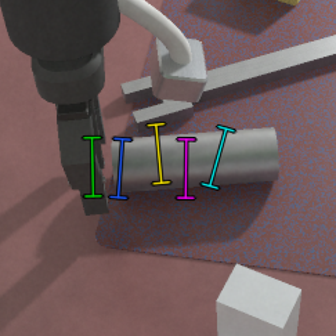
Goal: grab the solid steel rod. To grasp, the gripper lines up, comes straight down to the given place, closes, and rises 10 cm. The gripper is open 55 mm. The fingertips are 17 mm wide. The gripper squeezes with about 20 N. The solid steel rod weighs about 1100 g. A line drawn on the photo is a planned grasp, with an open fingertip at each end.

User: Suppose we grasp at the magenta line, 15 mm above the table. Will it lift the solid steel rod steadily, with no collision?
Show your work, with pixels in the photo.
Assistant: Open fingertips: [186, 139] and [185, 197]
Way in: clear.
The fingers overlap it by 24 mm from their tips.
Width at the pads: 40 mm
Once gripped, the pads press on it head-on.
Weight: about 1100 g
Center of mass: [195, 160], 7 mm horizontally from the middle of where it's gripped
The pads can hold that.
Answer: Yes
